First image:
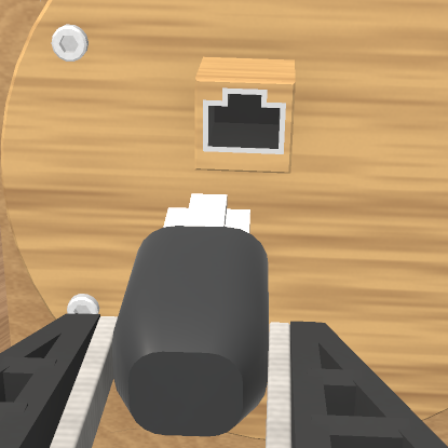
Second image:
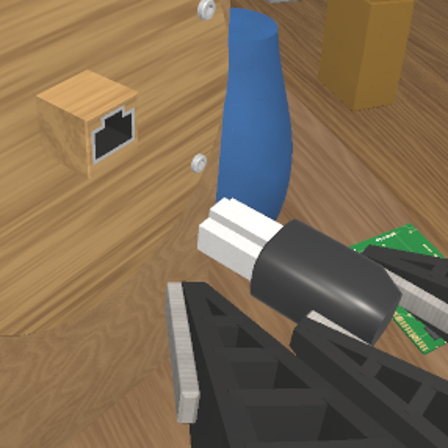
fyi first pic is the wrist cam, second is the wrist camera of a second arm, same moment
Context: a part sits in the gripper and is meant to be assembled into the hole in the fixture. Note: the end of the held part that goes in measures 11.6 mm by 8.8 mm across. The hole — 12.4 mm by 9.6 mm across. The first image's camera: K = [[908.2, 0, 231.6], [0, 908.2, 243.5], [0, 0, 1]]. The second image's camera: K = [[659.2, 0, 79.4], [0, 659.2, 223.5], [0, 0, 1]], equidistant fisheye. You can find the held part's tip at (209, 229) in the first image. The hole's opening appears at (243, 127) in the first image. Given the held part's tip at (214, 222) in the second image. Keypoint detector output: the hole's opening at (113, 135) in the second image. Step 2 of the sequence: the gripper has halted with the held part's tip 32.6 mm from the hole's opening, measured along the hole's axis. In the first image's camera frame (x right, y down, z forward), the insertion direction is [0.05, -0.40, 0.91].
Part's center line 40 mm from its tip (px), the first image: (186, 386)
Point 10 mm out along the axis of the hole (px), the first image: (241, 145)
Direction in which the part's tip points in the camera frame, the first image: [0.04, -0.42, 0.91]
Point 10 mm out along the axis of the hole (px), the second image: (145, 152)
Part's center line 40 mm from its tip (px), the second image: (379, 318)
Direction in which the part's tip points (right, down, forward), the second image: [-0.70, -0.45, 0.55]
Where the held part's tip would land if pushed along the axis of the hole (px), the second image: (104, 161)
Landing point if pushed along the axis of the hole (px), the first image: (223, 157)

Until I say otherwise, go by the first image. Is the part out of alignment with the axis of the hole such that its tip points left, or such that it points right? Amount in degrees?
Left, 1°

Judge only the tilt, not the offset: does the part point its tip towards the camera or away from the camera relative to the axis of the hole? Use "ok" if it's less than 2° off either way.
ok

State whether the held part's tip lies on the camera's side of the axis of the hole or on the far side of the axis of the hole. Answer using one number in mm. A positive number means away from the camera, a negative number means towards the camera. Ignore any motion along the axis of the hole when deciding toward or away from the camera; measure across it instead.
6.0

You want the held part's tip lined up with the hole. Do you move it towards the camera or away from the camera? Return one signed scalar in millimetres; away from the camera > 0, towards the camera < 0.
-6.0

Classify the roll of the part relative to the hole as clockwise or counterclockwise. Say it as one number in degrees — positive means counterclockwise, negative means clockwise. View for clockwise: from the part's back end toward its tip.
1
